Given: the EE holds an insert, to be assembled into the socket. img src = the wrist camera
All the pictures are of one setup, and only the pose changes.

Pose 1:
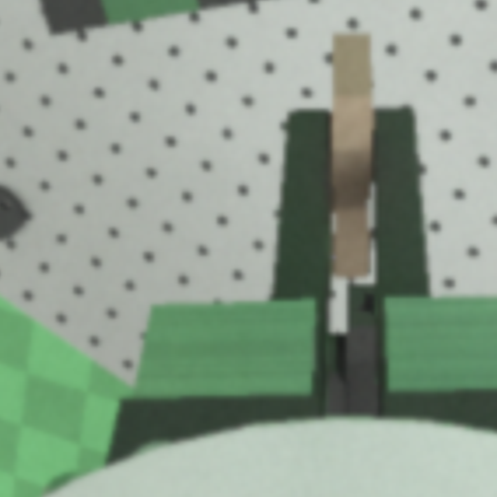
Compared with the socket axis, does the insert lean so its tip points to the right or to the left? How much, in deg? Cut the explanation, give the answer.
1 degree left
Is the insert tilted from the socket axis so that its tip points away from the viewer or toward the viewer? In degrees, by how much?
7 degrees away
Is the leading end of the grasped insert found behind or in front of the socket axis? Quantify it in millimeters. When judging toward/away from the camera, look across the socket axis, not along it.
2 mm in front
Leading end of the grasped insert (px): (351, 269)
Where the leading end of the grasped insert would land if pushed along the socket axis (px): (352, 315)

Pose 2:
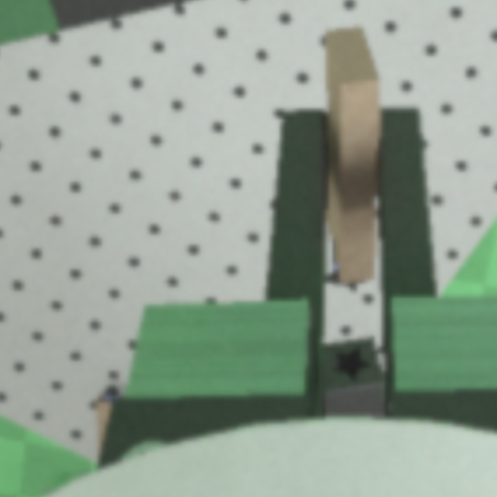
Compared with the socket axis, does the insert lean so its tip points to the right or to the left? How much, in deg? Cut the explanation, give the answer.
0 degrees
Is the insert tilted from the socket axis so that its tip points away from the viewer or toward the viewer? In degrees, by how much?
0 degrees
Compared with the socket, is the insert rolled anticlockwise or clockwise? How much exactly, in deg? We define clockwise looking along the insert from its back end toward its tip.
0 degrees
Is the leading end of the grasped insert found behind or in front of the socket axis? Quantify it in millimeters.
0 mm
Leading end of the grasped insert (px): (350, 278)
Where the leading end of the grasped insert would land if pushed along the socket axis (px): (350, 363)

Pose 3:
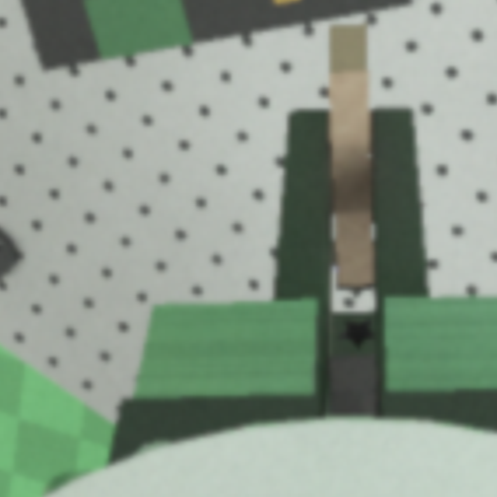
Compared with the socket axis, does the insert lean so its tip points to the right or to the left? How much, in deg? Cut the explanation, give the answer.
0 degrees
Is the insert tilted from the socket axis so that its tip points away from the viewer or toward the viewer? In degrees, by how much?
0 degrees
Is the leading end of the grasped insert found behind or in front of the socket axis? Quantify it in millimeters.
0 mm
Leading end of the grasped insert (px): (356, 284)
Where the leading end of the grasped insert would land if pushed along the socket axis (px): (357, 332)

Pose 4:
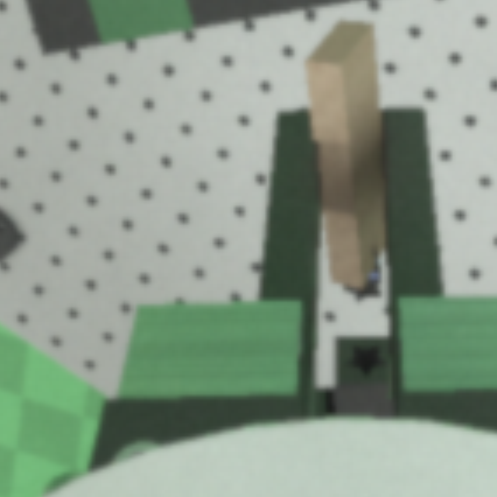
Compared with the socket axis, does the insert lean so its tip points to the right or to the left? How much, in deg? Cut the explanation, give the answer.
3 degrees right
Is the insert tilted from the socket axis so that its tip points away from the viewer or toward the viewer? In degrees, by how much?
6 degrees toward
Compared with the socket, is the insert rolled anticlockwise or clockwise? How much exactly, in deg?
21 degrees clockwise
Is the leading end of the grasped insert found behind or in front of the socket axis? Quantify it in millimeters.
2 mm behind
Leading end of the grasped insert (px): (364, 290)
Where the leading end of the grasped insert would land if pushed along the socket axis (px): (365, 345)

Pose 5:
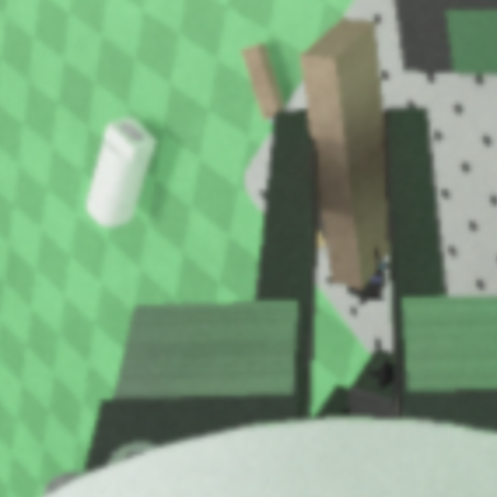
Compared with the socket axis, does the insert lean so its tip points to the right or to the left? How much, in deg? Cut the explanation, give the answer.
3 degrees right
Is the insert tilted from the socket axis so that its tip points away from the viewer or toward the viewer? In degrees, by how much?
5 degrees toward
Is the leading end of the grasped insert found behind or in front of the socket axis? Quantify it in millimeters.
4 mm in front
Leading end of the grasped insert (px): (368, 294)
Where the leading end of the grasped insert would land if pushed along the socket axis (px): (374, 396)
